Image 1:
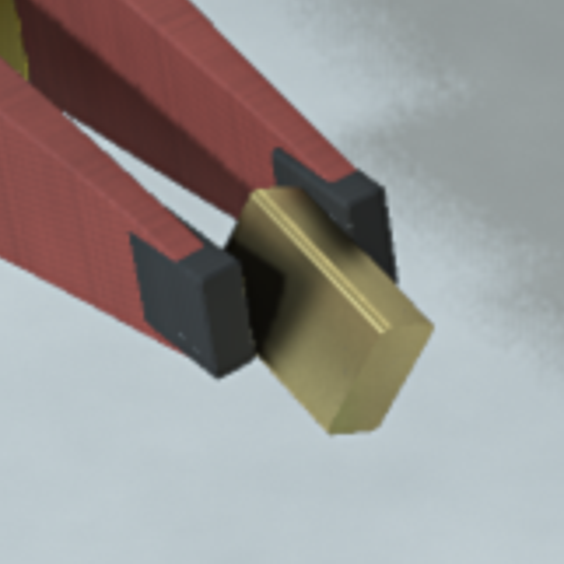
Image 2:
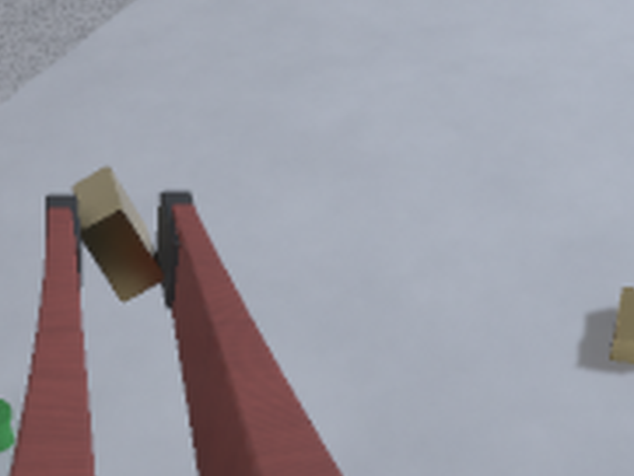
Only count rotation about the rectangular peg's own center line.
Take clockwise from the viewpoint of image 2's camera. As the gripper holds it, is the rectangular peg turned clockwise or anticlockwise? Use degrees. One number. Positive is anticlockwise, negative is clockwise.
30
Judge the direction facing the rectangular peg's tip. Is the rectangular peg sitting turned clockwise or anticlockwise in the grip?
clockwise
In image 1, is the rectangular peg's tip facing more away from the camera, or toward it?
toward
